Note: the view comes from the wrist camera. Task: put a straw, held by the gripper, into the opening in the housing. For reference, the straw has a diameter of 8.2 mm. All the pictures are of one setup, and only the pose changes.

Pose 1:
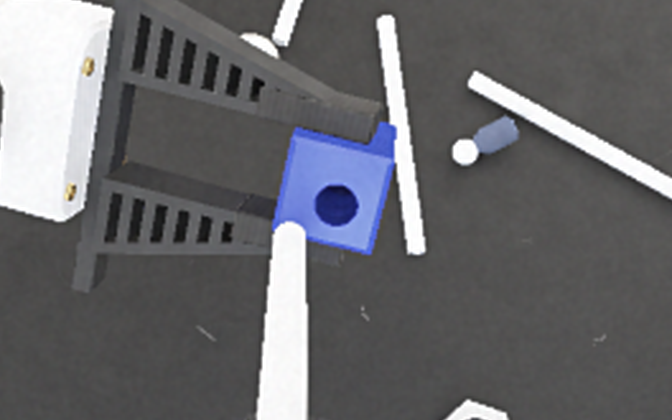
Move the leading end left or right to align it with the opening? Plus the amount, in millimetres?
Right, 9 mm
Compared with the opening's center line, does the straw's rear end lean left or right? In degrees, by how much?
Right, 5 deg

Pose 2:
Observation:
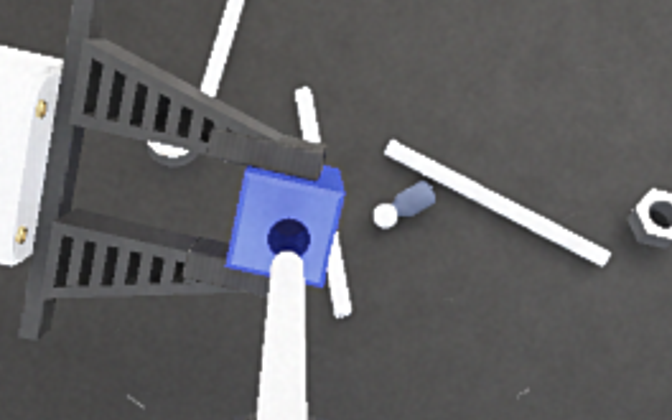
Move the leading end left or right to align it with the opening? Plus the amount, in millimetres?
0 mm
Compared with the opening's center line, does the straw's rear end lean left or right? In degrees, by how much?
0 deg

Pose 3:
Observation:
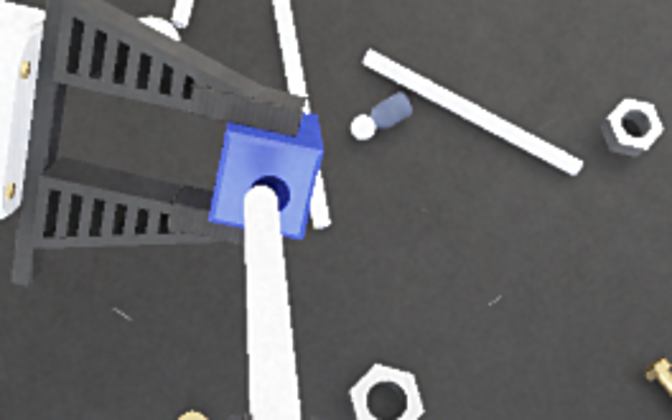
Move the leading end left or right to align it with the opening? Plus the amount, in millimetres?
Right, 2 mm
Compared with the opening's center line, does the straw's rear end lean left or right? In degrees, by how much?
Right, 2 deg

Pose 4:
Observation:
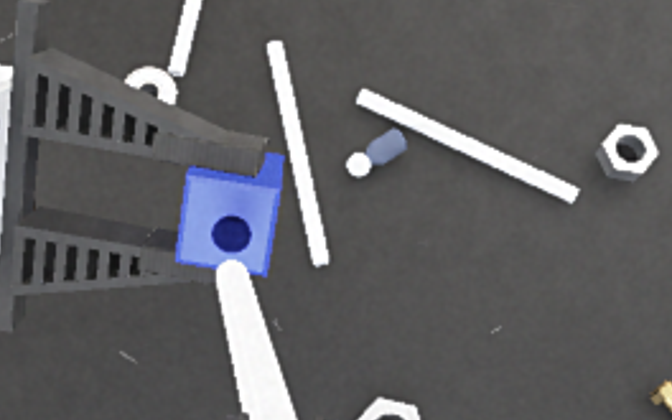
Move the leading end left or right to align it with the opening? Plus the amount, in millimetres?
Left, 2 mm
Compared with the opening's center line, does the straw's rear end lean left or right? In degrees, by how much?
Right, 6 deg
